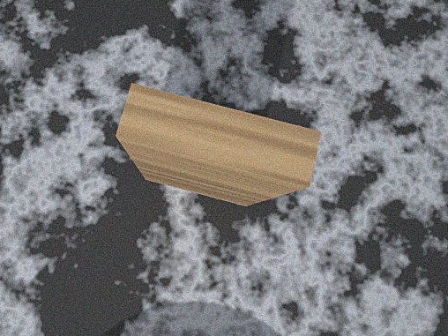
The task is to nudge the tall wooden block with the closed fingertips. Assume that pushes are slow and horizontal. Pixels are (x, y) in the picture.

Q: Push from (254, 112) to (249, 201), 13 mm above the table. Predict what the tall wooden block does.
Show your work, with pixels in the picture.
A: In the picture, it goes mostly down.
The center of mass is at (205, 163). Projected to the push's height, it's at (200, 175).
The push's line passes right of the center of mass.
Pushing down, right of the center of mass, turns it clockwise.
Answer: It slides, and turns clockwise by about 25° (seen from above).
